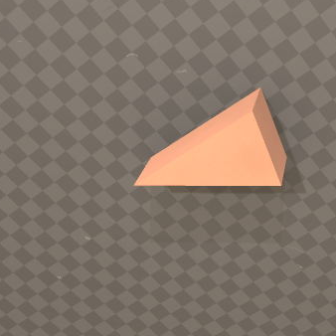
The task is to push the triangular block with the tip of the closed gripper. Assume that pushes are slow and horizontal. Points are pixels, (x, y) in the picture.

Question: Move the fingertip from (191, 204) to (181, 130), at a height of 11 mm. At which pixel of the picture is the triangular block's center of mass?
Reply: (227, 147)

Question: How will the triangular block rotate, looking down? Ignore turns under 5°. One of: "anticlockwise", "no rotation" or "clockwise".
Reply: clockwise
